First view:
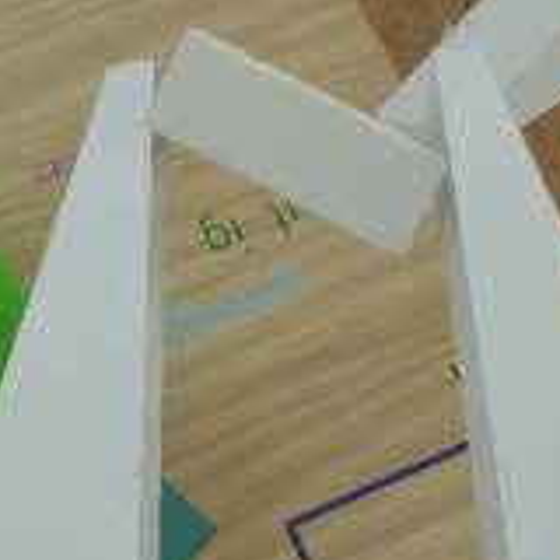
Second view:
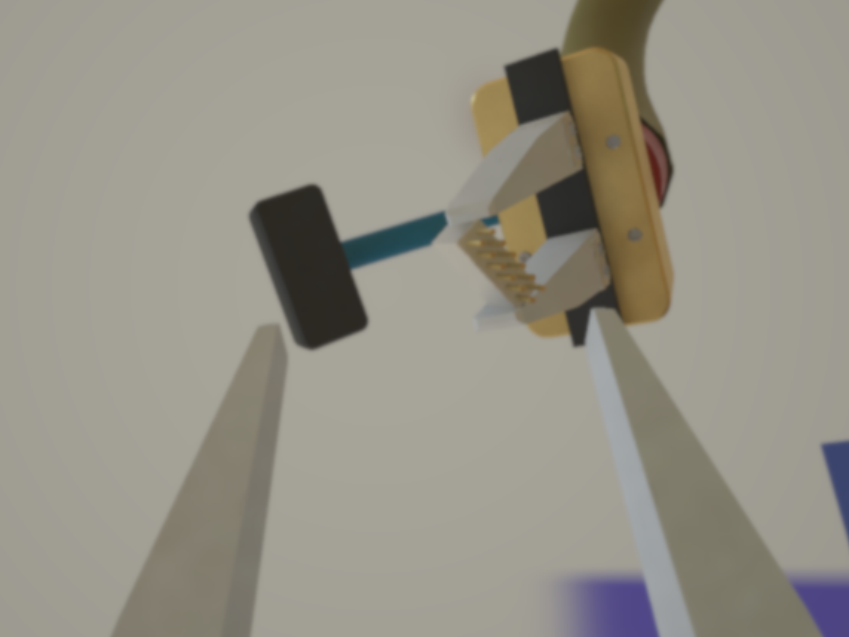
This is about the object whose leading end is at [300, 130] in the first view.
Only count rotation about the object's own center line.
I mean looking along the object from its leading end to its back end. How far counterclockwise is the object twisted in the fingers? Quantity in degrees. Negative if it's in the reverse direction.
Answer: +30
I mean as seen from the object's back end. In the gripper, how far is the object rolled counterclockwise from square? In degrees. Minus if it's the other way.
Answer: -30
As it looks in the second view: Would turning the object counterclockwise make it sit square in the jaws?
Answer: No
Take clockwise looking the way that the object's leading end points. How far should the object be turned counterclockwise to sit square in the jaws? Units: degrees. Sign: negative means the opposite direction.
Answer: +30
